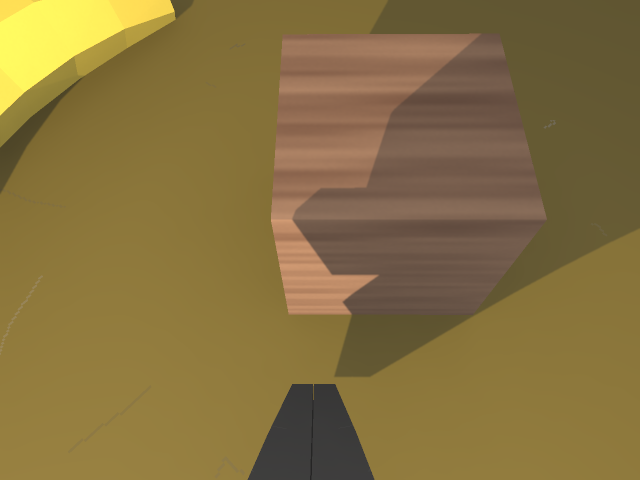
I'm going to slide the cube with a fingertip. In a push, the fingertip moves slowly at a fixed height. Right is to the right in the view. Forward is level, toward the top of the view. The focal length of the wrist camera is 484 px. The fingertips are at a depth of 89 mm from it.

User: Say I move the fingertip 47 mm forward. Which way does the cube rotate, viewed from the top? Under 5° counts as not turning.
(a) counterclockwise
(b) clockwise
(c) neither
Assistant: b

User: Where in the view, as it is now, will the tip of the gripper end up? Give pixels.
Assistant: (316, 198)

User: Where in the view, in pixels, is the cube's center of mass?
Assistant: (385, 185)

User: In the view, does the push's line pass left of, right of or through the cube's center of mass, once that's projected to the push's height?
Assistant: Left of it

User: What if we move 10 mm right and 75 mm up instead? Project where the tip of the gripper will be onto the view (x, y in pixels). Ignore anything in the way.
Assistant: (482, 154)

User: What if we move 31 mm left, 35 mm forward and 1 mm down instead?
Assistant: (174, 247)
